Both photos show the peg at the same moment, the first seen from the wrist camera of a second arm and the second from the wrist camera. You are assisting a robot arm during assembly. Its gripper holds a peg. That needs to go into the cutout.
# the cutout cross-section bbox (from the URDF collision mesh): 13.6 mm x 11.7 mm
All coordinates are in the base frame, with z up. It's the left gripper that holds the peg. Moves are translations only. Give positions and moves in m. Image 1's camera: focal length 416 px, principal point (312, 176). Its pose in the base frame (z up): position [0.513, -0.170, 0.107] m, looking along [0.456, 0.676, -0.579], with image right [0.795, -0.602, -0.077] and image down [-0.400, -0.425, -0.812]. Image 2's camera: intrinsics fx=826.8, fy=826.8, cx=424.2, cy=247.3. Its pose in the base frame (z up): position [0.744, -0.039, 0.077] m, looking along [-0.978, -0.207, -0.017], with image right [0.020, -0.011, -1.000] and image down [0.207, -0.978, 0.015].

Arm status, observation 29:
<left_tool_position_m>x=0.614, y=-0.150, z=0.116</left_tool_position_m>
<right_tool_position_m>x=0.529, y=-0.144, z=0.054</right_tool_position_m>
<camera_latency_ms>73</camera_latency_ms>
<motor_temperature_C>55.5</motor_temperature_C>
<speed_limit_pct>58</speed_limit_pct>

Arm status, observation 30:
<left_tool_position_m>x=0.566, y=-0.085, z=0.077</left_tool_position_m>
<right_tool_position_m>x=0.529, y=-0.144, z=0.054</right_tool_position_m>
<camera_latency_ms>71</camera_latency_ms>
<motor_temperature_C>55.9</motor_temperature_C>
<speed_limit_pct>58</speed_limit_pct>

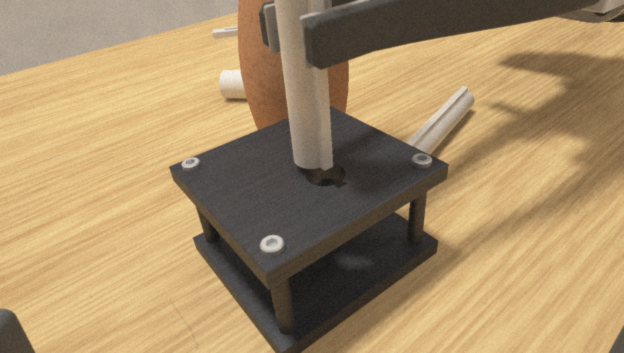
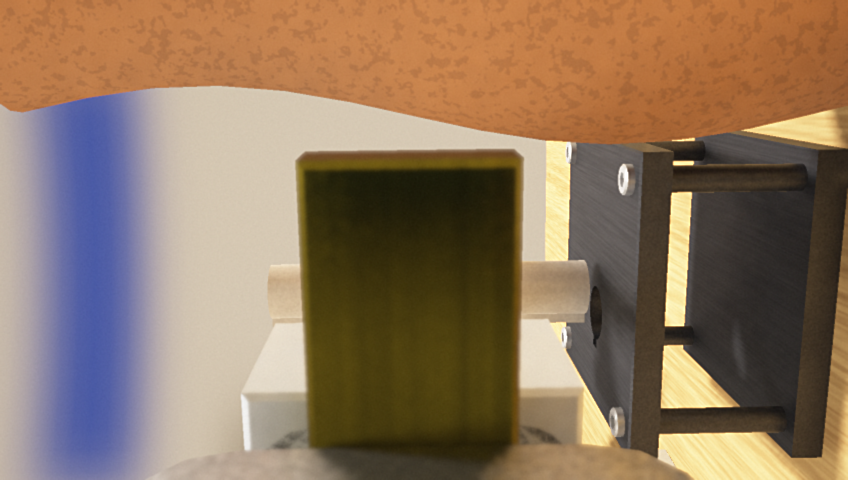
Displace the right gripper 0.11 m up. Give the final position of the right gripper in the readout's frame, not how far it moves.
x=0.529, y=-0.144, z=0.164
